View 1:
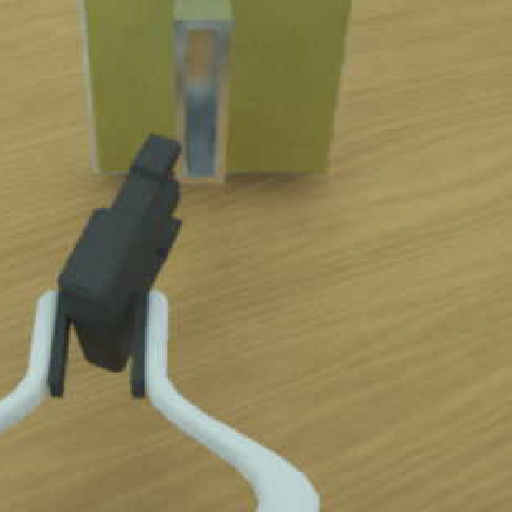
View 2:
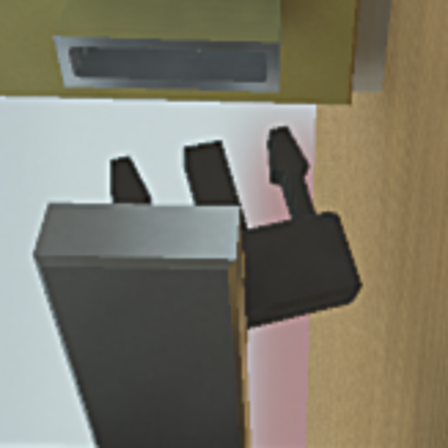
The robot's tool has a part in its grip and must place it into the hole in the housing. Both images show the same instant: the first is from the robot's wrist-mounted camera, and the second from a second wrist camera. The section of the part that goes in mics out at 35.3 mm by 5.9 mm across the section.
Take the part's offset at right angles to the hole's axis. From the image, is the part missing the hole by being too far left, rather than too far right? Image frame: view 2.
No

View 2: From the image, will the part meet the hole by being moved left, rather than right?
Yes

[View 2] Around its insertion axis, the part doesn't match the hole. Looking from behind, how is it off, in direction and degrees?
Clockwise by 4°

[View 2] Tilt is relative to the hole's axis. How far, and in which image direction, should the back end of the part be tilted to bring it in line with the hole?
22° to the left

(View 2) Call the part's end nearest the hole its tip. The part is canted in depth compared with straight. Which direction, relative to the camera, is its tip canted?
Toward the camera

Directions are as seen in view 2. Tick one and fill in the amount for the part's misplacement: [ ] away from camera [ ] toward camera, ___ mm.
Away from camera, 5.1 mm

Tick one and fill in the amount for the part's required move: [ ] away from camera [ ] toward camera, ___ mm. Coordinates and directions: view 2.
Toward camera, 5.1 mm
